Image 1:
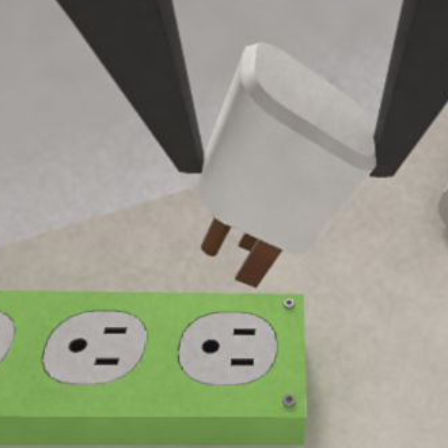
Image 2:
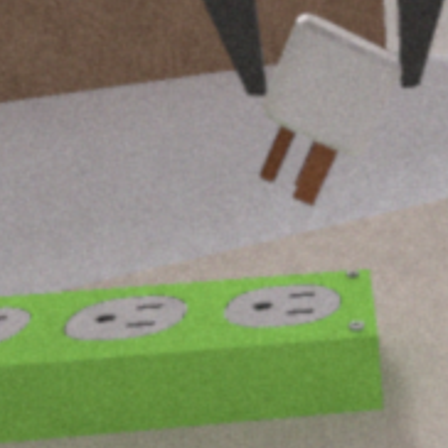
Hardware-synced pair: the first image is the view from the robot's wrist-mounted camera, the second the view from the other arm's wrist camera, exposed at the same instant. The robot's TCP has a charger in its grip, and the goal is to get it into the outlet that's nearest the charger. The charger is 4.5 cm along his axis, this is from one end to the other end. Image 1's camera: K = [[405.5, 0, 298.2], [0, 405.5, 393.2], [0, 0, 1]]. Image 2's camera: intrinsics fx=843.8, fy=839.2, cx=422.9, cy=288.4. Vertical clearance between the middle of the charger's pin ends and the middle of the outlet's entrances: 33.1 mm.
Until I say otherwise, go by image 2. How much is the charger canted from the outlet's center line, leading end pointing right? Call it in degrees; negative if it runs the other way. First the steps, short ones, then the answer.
Leading end at [286, 188]
30 mm back along its center line: [329, 90]
If it were straight, that would be at [274, 79]
The difference has a component of 53.6 px right
At about 3.76 px/mm, that's 53.6 / 3.76 = 14.3 mm
Its tail end leans asin(14.3 / 30) = 28° that way, so its leading end points left
So: -28
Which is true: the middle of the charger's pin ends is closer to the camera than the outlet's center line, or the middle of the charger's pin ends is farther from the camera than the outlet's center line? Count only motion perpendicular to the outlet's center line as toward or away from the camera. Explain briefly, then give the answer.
Image 2: leading end at [286, 188], outlet at [283, 304]
Image 1: leading end at [229, 259], outlet at [228, 346]
Let g be the gap along the axis, d the offset away from image 2's camera, and s the offset to the right in image 2
s ≈ 4.4 mm
In image 2 it looks 32.5 mm out along the axis: 0.93 g + 0.38 d = 32.5
In image 1 it looks 23.3 mm out along the axis: 0.61 g + 0.79 d - 0.12 s = 23.3
Solving: g = 33.0 mm, d = 4.6 mm
So: Farther
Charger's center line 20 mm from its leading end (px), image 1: [261, 202]
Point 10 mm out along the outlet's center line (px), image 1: [224, 327]
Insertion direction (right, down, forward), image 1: [-0.03, 0.50, 0.87]
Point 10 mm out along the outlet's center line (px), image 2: [279, 272]
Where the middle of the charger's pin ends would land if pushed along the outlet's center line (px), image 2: [297, 296]
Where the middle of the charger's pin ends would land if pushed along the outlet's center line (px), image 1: [240, 334]
